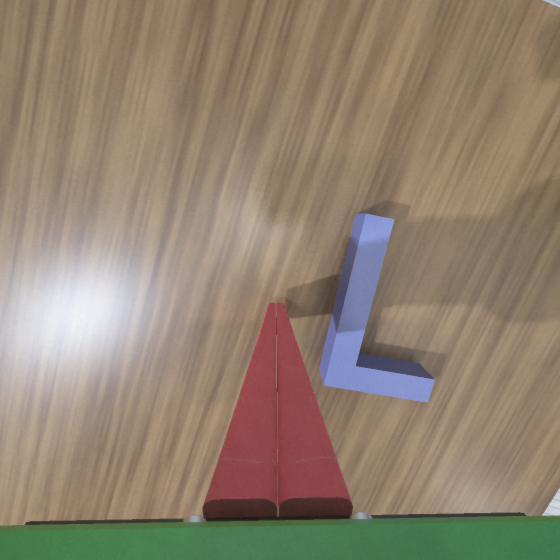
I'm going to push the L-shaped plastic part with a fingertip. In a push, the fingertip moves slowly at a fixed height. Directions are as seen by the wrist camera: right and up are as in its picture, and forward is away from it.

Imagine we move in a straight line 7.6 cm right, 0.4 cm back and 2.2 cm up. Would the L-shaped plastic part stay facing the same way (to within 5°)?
No.

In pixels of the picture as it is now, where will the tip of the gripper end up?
(412, 276)

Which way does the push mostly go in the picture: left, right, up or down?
right

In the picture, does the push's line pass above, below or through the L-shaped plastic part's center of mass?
Above it
